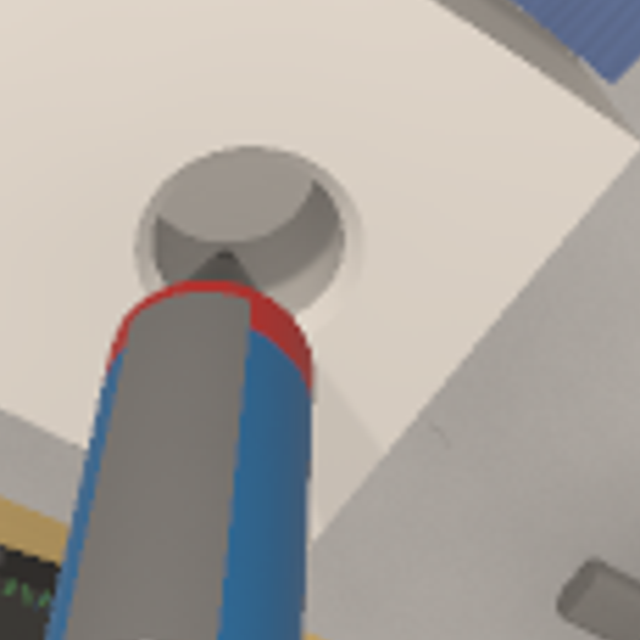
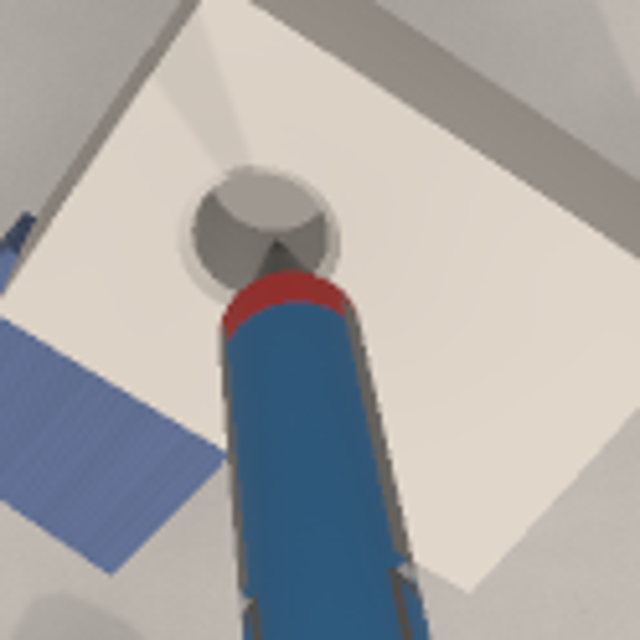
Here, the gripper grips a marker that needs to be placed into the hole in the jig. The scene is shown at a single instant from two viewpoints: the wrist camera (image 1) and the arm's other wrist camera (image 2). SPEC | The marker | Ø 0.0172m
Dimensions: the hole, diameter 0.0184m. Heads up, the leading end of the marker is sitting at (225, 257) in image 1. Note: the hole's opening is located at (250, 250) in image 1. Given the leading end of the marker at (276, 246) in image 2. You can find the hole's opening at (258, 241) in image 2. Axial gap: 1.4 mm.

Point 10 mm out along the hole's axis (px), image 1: (261, 294)
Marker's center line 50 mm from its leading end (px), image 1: (190, 528)
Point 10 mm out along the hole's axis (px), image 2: (252, 275)
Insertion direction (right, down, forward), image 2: [0.03, -0.44, 0.90]
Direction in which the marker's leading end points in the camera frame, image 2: [-0.11, -0.45, 0.89]
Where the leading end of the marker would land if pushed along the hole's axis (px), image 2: (277, 242)
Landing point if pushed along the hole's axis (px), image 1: (224, 251)

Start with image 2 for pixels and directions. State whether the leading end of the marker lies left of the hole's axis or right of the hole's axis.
Right

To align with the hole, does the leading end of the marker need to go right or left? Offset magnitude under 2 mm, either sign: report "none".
Left

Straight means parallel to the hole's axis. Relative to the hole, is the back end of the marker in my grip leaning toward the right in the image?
Yes

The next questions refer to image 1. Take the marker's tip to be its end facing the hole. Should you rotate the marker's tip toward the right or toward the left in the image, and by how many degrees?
Toward the left, 8°

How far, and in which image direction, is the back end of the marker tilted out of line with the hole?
8° to the left
